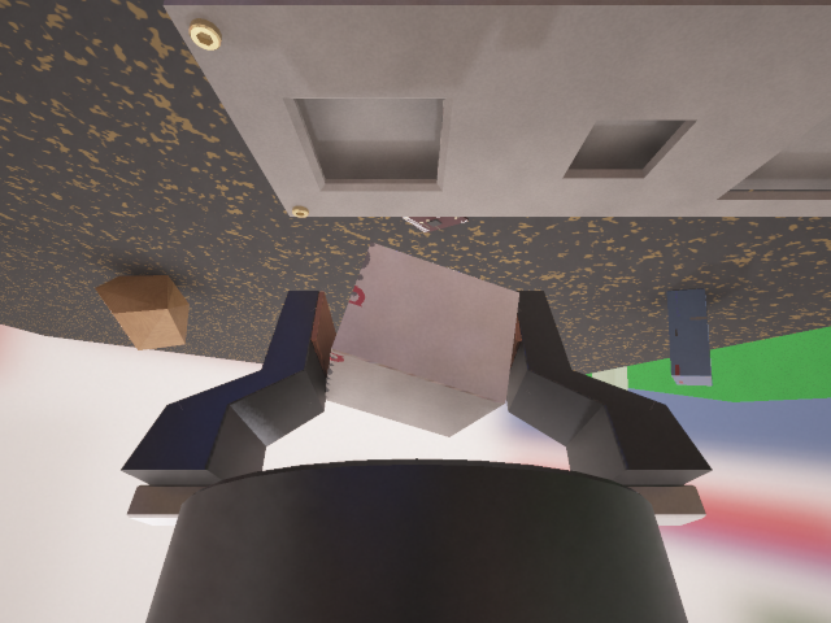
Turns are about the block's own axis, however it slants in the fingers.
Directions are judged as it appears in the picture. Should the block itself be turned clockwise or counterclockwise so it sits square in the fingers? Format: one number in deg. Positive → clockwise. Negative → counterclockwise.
-14
